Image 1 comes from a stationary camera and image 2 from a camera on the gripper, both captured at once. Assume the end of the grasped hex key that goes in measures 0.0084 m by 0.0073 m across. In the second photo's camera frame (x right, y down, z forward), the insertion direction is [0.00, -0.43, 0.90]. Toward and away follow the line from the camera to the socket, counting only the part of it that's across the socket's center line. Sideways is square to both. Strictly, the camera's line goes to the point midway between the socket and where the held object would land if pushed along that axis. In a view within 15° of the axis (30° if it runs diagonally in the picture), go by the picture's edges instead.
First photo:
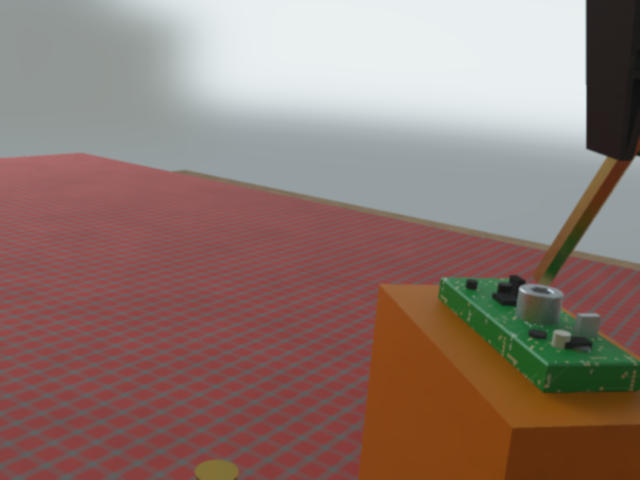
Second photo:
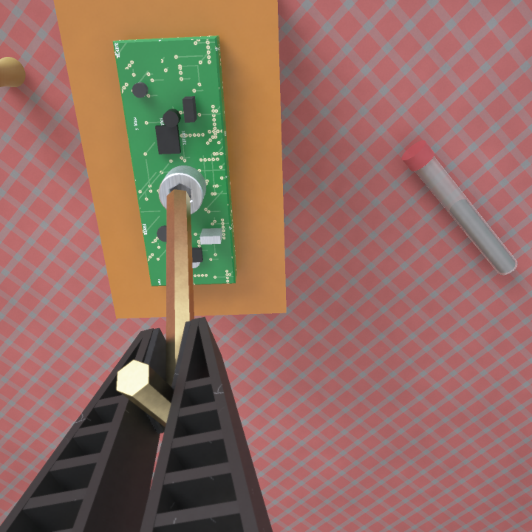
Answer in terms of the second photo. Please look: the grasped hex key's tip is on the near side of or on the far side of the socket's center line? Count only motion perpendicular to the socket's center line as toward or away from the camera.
near side

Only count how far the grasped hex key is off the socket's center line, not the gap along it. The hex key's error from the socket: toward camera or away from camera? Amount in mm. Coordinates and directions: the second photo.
Toward camera, 0.8 mm.

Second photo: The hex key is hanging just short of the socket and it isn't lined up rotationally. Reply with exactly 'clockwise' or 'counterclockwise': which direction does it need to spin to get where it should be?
clockwise

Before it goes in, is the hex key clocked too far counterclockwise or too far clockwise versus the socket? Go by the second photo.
counterclockwise

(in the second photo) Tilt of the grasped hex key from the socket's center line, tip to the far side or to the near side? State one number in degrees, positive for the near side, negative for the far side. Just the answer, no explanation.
21.4
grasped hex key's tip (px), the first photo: [541, 279]
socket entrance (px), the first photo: [541, 290]
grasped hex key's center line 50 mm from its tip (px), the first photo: [609, 175]
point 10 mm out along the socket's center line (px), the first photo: [545, 265]
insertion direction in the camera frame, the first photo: [-0.08, 0.97, 0.24]
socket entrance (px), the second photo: [180, 195]
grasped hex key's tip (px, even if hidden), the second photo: [178, 196]
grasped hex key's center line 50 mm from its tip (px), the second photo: [180, 316]
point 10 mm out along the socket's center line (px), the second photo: [176, 204]
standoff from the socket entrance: 4.1 mm
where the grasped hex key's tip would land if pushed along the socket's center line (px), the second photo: [180, 192]
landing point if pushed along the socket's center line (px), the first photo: [540, 289]

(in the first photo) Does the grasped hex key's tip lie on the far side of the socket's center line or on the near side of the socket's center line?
far side

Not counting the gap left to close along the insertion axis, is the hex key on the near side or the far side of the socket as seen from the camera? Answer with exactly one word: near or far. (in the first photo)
far

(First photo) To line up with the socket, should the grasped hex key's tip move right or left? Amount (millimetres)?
right, 0.5 mm
